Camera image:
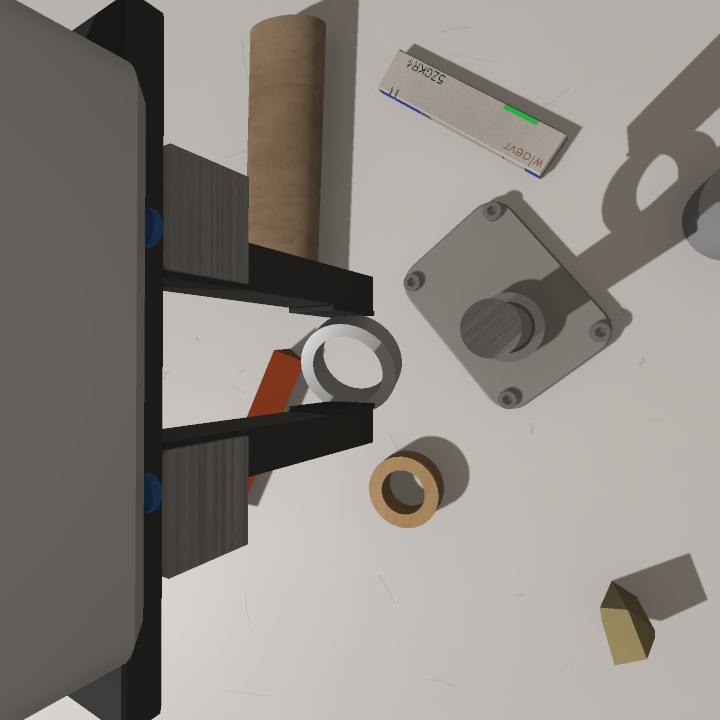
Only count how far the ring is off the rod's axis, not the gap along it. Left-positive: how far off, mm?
32 mm

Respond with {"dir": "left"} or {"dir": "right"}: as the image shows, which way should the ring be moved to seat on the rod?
{"dir": "right"}

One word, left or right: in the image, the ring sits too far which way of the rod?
left

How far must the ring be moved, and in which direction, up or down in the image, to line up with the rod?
8 mm up

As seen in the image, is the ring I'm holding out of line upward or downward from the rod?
downward

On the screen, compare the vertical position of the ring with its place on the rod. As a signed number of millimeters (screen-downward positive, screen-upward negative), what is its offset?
+8 mm

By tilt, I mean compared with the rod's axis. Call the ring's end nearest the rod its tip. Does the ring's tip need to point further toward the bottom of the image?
Yes

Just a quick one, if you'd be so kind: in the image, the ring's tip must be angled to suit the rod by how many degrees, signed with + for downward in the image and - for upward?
+22°

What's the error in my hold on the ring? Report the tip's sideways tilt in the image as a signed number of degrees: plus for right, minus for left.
-3°

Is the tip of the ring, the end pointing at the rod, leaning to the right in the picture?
No
